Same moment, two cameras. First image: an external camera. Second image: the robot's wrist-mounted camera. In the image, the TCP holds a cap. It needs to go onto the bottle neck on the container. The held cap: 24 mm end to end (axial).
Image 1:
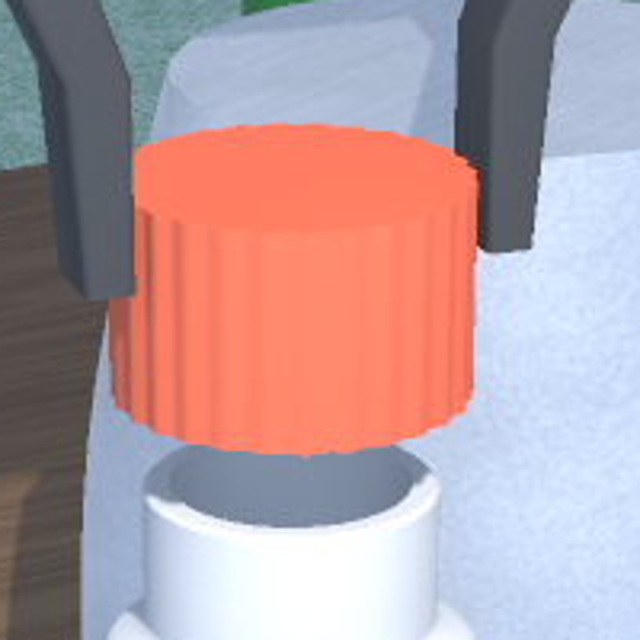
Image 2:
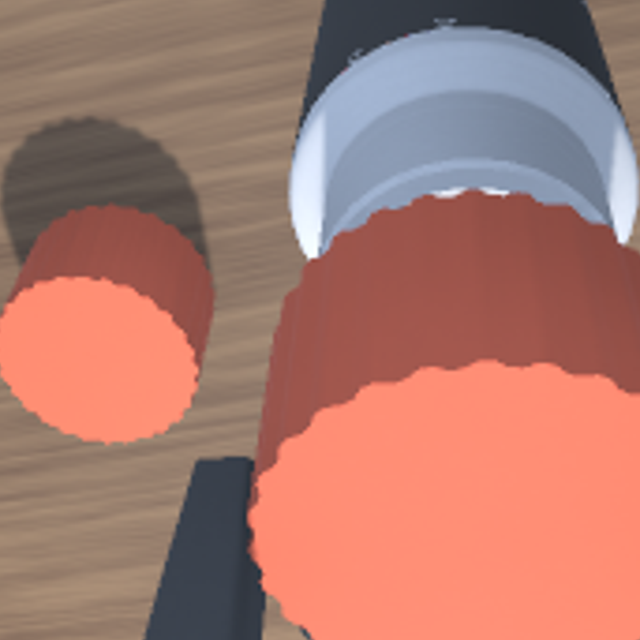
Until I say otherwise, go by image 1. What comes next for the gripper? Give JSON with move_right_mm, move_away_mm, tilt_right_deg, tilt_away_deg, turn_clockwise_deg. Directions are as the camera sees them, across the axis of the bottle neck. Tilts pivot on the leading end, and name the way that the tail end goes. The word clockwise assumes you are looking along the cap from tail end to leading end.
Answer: {"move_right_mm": 0.0, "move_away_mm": 0.0, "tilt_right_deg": 0, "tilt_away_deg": 0, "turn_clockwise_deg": 0}
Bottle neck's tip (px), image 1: [290, 480]
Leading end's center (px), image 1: [291, 388]
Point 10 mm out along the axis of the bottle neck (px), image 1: [291, 393]
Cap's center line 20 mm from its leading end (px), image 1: [291, 209]
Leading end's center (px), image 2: [475, 363]
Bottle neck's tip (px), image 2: [471, 299]
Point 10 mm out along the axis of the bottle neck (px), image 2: [475, 359]
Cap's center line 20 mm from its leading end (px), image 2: [486, 514]
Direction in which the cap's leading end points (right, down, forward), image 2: [-0.10, -0.51, 0.85]
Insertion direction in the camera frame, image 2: [-0.10, -0.51, 0.85]
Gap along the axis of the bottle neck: 10.6 mm
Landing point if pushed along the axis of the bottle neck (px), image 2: [471, 299]
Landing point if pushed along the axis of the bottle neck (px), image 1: [291, 480]
